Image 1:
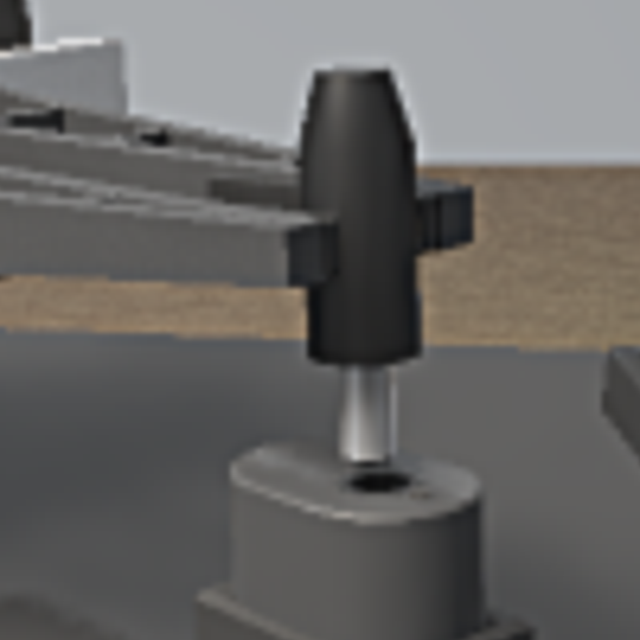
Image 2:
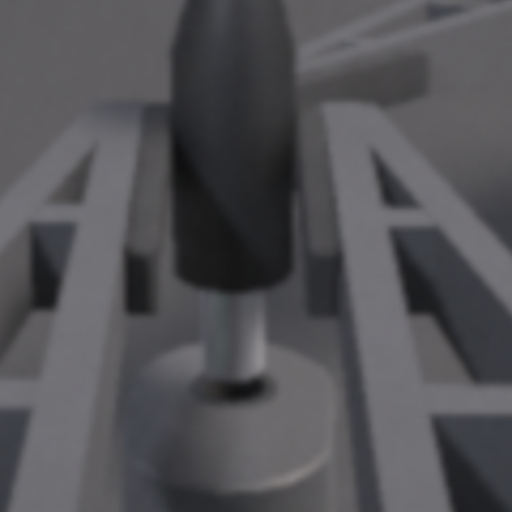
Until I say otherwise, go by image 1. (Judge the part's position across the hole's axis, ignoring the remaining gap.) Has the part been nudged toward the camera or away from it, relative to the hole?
Away from it

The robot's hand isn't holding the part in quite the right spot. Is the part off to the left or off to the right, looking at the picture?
It's off to the left.

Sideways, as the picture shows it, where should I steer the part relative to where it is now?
Further right

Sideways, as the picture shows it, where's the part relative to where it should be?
Too far left
